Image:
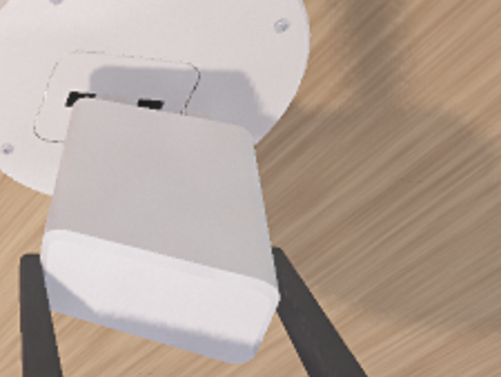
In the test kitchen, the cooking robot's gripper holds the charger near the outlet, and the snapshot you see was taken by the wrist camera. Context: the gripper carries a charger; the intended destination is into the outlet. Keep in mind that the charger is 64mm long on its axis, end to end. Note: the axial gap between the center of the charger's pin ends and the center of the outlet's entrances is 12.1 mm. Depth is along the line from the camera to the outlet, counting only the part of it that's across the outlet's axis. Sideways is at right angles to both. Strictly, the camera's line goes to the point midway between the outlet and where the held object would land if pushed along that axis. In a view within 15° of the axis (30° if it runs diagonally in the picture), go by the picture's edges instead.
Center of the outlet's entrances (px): (114,103)
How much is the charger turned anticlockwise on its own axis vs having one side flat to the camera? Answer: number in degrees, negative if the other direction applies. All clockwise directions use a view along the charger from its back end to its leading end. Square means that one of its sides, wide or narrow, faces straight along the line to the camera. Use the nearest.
-8
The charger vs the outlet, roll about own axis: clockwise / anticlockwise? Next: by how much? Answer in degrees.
10 degrees anticlockwise
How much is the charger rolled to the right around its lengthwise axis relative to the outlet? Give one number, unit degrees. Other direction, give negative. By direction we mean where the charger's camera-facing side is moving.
-10
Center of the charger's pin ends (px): (154,107)
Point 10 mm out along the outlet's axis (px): (124,126)
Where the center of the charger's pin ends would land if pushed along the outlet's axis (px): (140,80)
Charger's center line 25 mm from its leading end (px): (152,167)
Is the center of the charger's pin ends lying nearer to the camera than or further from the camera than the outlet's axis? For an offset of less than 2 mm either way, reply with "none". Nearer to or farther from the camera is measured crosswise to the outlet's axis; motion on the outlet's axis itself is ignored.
Nearer
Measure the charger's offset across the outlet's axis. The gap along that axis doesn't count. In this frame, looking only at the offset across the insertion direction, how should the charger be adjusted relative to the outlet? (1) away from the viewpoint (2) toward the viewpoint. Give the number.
1
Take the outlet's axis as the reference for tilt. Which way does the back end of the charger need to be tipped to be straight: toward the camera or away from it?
The back end needs to be tipped away from the camera.
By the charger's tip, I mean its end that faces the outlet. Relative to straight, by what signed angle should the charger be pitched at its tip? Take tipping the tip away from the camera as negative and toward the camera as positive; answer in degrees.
+13°
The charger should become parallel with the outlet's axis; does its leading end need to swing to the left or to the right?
Left
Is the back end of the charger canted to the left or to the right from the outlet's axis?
Left
